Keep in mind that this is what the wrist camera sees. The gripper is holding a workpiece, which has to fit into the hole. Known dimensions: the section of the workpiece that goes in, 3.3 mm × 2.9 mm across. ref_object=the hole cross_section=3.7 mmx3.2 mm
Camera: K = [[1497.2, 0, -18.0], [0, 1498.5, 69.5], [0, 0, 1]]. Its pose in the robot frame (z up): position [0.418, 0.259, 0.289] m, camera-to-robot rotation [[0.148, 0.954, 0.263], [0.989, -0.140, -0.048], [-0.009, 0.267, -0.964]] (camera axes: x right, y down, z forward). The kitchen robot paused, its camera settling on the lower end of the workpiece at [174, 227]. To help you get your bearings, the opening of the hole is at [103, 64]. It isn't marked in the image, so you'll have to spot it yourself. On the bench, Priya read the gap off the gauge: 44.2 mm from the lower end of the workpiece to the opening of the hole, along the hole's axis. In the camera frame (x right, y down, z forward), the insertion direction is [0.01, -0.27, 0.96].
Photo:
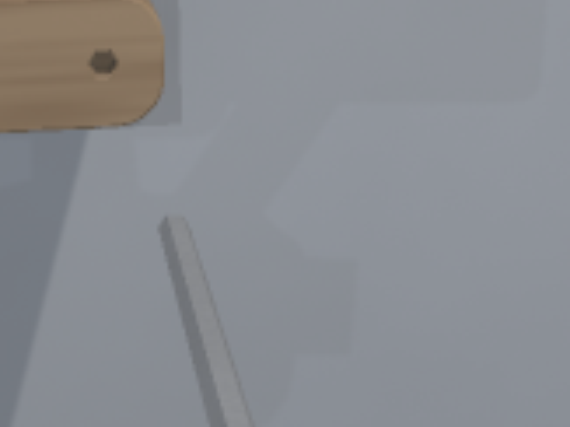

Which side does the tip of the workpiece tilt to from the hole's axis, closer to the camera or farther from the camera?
farther

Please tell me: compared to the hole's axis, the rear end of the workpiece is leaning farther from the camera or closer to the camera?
closer

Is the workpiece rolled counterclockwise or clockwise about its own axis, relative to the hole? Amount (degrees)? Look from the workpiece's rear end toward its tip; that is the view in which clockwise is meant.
Hard to tell from this view: somewhere between 18.0° clockwise and 16.0° counterclockwise. I'd look again from closer, or from another side.

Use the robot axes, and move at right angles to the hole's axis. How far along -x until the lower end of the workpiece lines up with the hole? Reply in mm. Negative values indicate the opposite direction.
+6.1

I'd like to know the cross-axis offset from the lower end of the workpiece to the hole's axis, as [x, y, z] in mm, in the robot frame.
[-6.1, -3.5, 0.0]

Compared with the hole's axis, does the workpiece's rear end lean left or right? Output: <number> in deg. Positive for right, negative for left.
-0.4

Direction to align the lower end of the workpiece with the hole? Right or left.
left

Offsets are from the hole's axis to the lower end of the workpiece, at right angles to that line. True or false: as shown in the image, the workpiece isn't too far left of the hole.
True

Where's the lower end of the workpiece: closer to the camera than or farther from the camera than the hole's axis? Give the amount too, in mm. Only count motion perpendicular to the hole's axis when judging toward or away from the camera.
farther, 6.5 mm

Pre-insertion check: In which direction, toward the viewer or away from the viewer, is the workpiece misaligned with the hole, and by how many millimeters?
Away from the viewer, 6.5 mm

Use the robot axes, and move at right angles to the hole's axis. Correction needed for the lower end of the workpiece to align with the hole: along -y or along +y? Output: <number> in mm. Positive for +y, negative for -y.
-3.5

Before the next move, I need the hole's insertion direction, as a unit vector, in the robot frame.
[0.00, 0.00, -1.00]

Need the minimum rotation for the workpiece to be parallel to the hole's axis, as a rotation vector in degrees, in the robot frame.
[-1, 3, 0]
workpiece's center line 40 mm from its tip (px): [221, 389]
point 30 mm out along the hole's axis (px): [121, 134]
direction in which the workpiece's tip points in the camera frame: [0.03, -0.21, 0.98]
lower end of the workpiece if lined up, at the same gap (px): [133, 177]
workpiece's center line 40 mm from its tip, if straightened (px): [232, 415]
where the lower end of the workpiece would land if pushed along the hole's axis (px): [135, 104]
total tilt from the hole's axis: 3.5°
